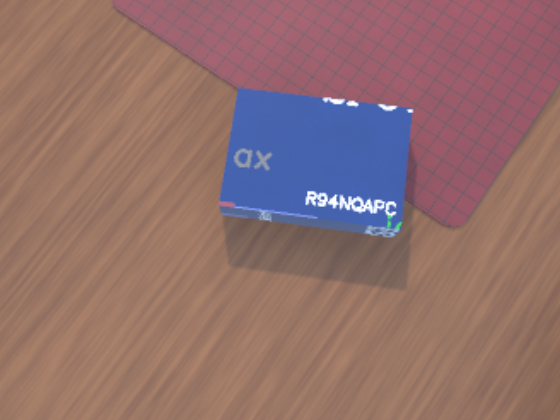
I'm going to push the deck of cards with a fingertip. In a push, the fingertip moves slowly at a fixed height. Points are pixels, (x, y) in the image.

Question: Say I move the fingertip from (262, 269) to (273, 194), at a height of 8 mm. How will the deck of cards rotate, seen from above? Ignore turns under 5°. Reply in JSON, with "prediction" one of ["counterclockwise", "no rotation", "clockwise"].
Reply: {"prediction": "clockwise"}
